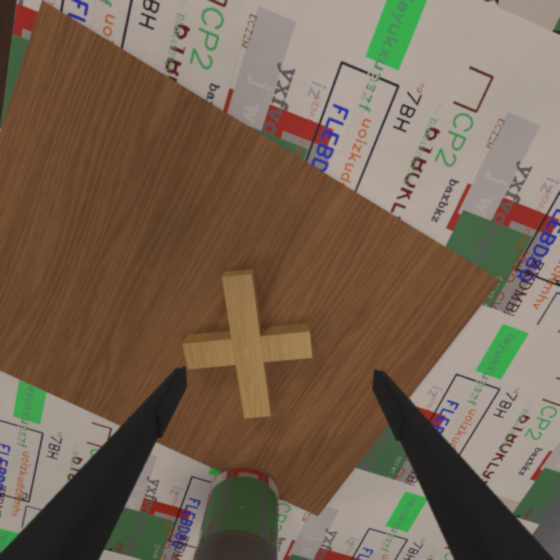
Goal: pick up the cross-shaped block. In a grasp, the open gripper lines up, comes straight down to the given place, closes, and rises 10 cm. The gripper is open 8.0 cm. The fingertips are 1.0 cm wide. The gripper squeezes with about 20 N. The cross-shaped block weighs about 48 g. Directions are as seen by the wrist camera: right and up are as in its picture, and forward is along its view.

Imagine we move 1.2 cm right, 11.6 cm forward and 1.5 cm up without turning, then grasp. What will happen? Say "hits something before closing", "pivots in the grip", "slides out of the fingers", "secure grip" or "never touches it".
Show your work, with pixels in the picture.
Open fingertips: [244, 312] and [345, 314]
Their height above the table: 1.2 cm
Way in: a finger hits the cross-shaped block at [243, 320].
Answer: hits something before closing
